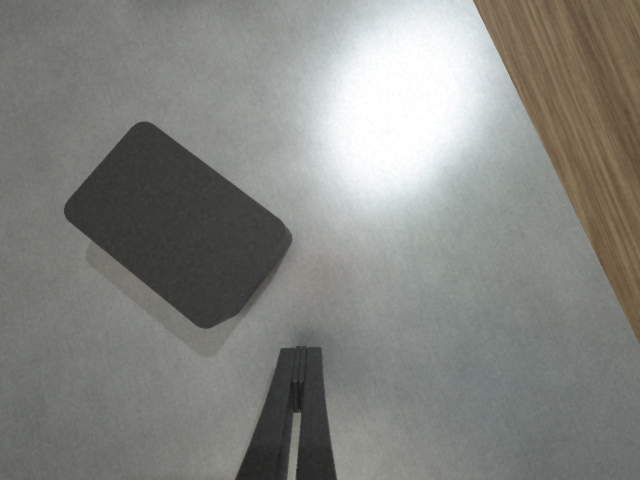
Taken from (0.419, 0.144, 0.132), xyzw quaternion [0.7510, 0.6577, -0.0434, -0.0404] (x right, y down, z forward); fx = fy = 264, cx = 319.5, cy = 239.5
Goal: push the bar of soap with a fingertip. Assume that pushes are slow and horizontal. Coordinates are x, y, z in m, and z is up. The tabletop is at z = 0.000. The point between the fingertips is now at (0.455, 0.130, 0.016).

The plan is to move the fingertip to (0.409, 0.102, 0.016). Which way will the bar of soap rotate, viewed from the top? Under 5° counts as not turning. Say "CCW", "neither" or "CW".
neither

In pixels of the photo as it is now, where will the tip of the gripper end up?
(227, 261)
